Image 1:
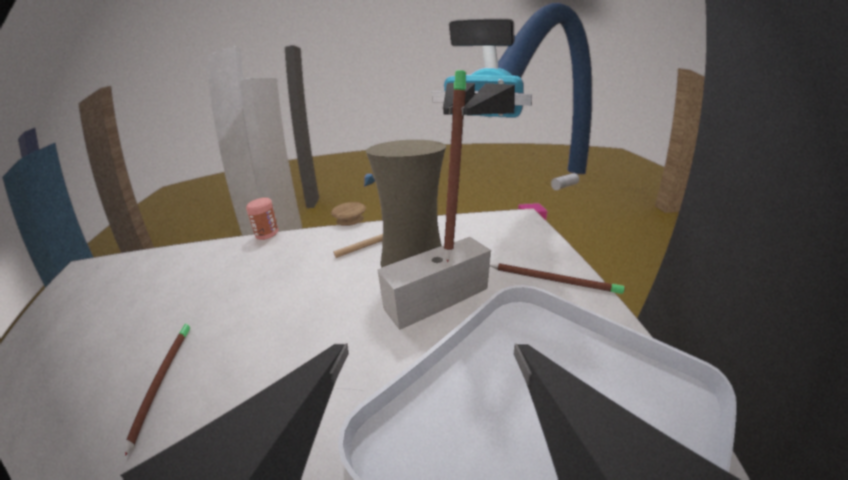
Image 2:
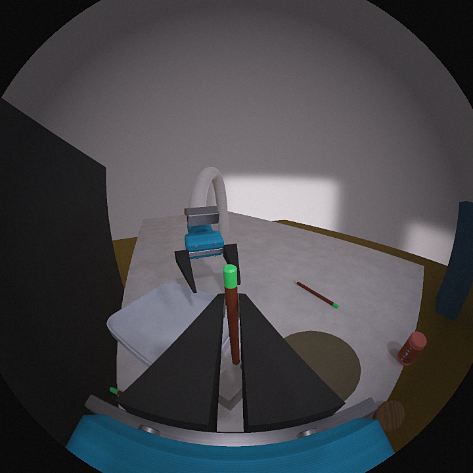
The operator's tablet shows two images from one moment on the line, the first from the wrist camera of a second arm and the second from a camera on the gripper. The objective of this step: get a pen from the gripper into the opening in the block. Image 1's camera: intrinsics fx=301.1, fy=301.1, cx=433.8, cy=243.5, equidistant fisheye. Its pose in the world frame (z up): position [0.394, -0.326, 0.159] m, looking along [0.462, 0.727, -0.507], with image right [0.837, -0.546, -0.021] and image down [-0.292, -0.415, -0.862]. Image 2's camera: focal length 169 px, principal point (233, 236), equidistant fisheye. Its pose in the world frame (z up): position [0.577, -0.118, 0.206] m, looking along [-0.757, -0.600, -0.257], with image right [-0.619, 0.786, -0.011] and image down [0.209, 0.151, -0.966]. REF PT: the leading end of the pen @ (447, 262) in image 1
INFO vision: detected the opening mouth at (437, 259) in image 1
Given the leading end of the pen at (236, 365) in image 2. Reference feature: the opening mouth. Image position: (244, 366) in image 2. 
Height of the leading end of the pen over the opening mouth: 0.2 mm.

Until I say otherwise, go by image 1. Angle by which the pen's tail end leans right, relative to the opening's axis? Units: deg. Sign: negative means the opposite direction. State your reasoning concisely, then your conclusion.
Bottom at (447, 262)
50 mm back along its center line: (452, 193)
If it were straight, that would be at (447, 196)
The difference has a component of 5.5 px right
At about 1.55 px/mm, that's 5.5 / 1.55 = 3.5 mm
Its tail end leans asin(3.5 / 50) = 4° that way, so its bottom points left
Final answer: 4

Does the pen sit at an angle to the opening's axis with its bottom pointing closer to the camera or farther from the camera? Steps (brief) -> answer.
If it were straight, the pen would be seen about 56° from end-on
It's seen about 64° from end-on
Its tail end leans 64 - 56 = 8° farther from the camera, so its bottom points closer to the camera
Final answer: closer
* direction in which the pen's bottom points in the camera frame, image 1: [-0.05, 0.92, 0.38]
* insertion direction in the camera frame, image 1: [0.02, 0.86, 0.51]
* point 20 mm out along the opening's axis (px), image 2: (244, 356)
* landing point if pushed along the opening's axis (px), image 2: (236, 365)
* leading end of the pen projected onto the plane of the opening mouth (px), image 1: (447, 262)
